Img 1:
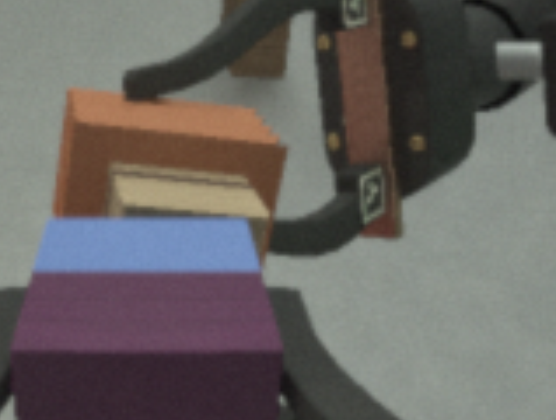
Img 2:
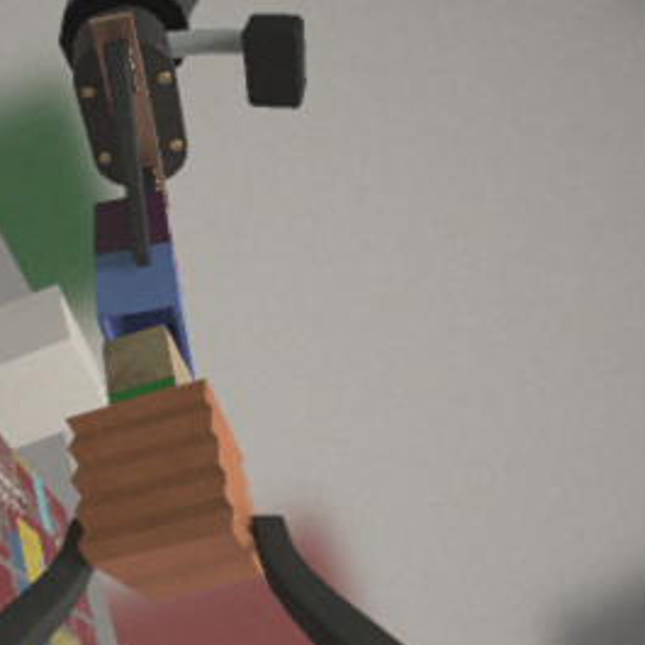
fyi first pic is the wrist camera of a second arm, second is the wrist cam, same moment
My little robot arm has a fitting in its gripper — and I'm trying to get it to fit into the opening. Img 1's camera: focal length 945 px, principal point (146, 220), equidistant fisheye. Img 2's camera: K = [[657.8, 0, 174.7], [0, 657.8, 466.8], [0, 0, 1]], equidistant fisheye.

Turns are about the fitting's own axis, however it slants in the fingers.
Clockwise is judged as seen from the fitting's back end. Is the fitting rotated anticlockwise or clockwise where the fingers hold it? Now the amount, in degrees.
15° anticlockwise
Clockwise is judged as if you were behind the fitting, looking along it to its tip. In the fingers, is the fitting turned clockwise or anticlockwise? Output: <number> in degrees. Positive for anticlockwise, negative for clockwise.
15
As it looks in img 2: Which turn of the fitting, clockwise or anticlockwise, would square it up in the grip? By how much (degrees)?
15° clockwise
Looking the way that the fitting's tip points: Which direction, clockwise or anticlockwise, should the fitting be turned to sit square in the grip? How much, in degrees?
15° clockwise
